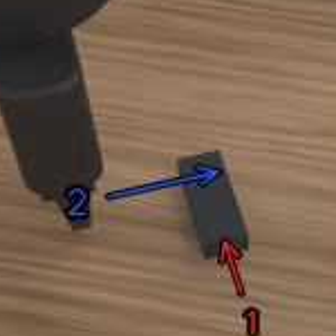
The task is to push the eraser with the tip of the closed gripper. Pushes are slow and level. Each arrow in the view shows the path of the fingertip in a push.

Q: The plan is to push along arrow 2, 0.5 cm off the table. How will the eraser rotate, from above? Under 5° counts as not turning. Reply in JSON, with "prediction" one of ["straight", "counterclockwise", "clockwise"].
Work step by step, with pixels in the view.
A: The push goes from (108, 196) to (217, 172).
In the view, it goes mostly right.
The center of mass is at (212, 203).
The push's line passes above the center of mass.
Pushing right, above the center of mass, turns it clockwise.
Answer: {"prediction": "clockwise"}
